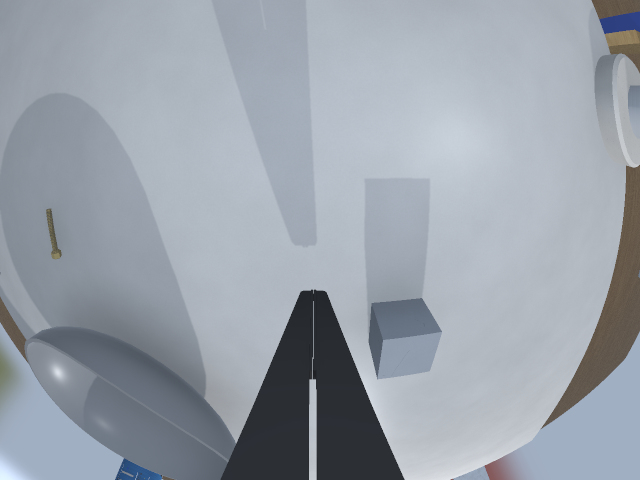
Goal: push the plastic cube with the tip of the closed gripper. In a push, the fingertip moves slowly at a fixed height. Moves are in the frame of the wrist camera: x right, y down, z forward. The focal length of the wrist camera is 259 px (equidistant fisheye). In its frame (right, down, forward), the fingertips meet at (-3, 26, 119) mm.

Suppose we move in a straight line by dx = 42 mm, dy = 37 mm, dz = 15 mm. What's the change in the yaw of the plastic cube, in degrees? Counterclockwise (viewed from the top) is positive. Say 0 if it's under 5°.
30
